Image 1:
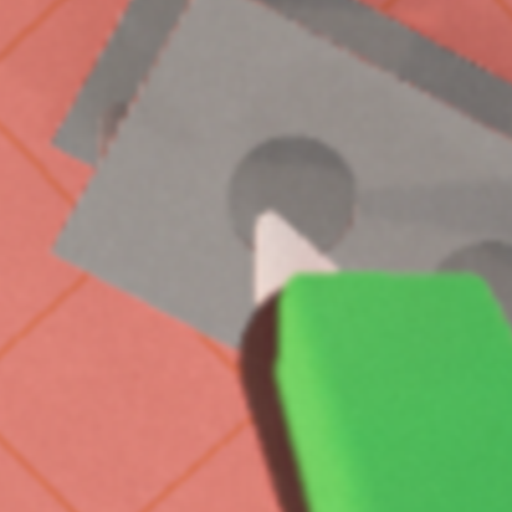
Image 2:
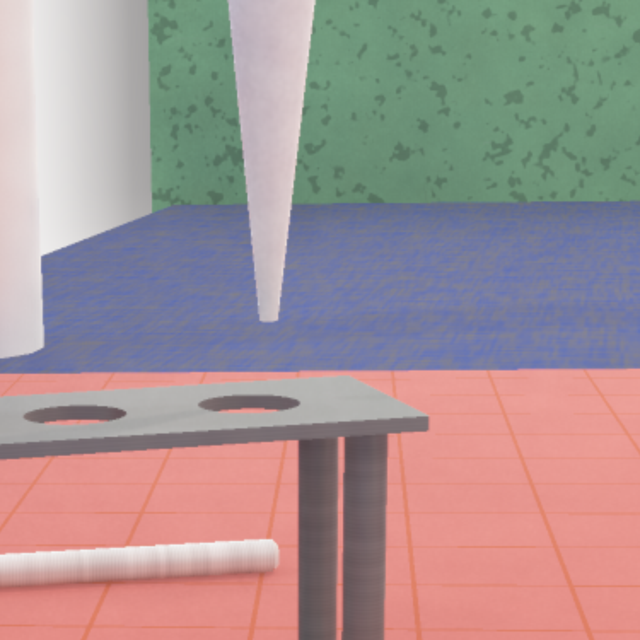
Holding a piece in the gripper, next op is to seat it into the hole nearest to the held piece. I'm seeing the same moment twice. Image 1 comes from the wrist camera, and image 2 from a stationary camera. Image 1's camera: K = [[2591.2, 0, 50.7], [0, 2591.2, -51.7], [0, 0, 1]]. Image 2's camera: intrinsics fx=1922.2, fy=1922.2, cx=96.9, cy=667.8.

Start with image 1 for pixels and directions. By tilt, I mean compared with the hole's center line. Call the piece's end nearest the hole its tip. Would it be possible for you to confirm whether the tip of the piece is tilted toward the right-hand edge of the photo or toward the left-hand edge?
It is tilted toward the left-hand edge.
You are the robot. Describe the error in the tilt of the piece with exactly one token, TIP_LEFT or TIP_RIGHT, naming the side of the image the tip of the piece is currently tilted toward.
TIP_LEFT
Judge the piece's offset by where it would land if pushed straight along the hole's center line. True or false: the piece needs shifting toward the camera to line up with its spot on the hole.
False
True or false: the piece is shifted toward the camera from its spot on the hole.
True
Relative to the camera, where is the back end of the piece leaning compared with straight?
Toward the camera
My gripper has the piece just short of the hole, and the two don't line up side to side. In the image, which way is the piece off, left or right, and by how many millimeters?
Left, 2.6 mm
